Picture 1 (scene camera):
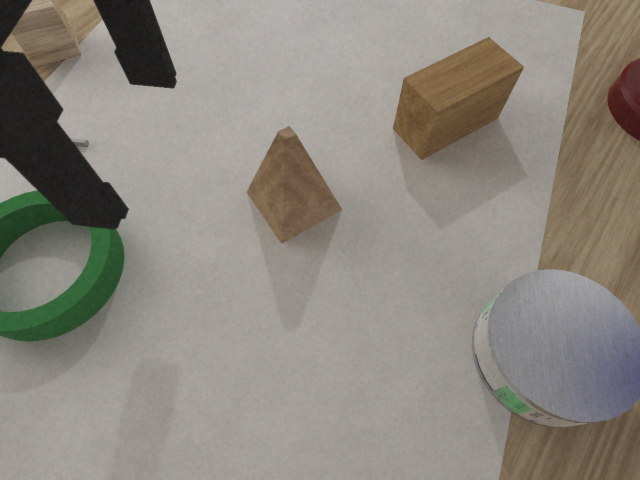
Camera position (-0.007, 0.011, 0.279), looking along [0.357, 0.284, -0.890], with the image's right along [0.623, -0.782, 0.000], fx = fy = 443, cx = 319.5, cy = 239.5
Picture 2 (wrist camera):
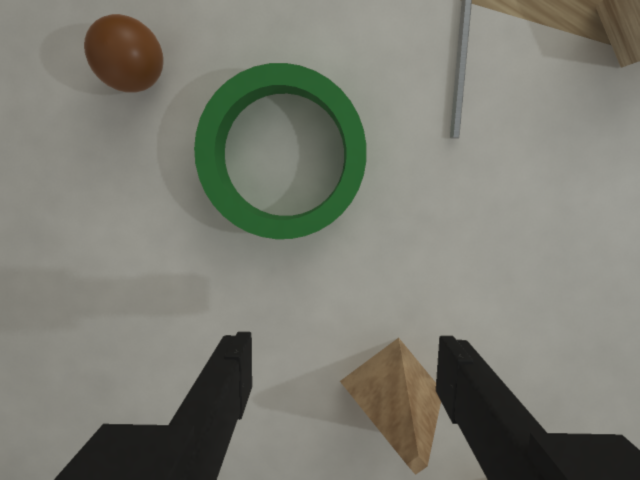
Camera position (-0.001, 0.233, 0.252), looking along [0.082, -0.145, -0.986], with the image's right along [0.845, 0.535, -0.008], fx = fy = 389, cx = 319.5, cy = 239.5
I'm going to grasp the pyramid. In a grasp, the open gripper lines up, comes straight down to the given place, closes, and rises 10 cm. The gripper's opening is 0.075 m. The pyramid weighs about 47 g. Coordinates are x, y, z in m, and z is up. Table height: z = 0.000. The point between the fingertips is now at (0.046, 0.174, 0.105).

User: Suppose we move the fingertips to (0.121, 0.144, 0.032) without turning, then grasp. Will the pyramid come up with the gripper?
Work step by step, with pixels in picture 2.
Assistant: Open fingertips: (351, 404) and (473, 407)
Their height above the table: 0.032 m
Way in: clear.
The fingers overlap it by 0.043 m from their tips.
Width at the pads: 0.045 m
Once gripped, the pads press on it about 20° from head-on.
Weight: about 47 g
Center of mass: (397, 404), 0.004 m horizontally from the middle of where it's gripped
The pads can hold that.
Answer: Yes.
